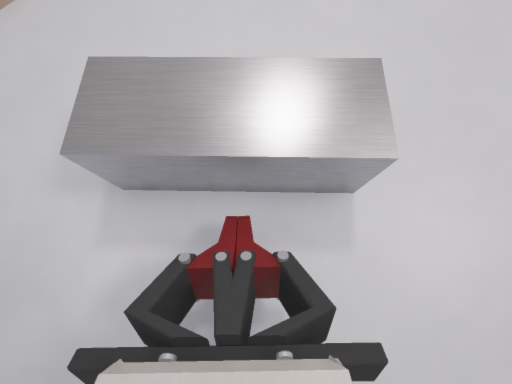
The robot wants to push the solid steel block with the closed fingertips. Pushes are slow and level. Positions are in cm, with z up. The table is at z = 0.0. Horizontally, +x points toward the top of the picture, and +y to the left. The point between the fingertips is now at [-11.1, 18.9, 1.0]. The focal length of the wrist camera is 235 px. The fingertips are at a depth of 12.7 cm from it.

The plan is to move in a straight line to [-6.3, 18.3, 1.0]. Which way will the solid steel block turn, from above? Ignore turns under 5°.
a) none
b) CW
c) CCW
c
